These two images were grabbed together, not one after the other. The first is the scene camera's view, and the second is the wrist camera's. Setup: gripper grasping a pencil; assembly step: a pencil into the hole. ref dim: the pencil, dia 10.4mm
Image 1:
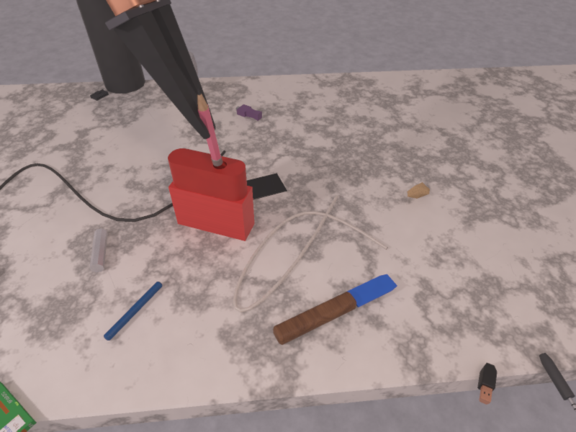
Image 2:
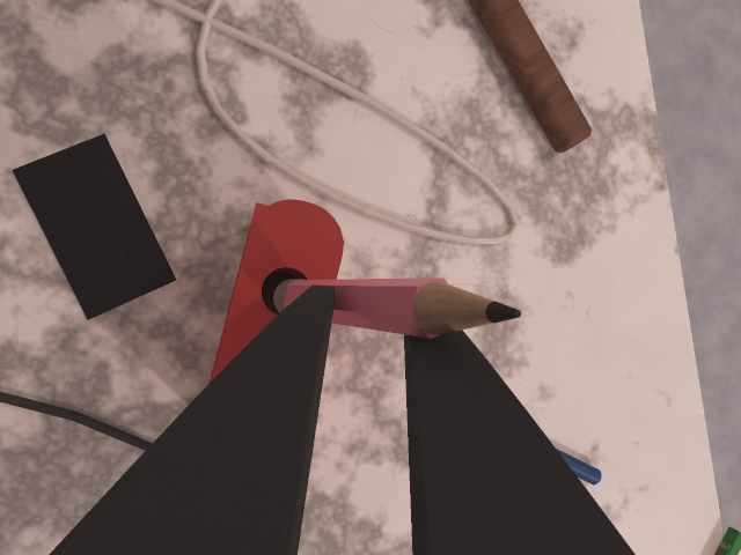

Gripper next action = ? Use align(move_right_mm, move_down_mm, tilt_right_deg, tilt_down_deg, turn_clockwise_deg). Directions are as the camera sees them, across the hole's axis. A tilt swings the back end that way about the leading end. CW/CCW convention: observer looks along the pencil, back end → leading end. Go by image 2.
align(-0.8, -1.7, -14, -1, 0)
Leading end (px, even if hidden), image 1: (217, 162)
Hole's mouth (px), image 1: (220, 164)
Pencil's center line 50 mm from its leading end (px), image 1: (208, 129)
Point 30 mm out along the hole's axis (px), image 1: (216, 140)
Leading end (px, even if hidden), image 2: (290, 297)
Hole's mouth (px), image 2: (286, 291)
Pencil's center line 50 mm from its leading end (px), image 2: (367, 303)
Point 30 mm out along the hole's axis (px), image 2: (294, 291)
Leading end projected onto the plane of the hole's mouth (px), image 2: (289, 297)
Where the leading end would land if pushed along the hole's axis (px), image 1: (218, 165)
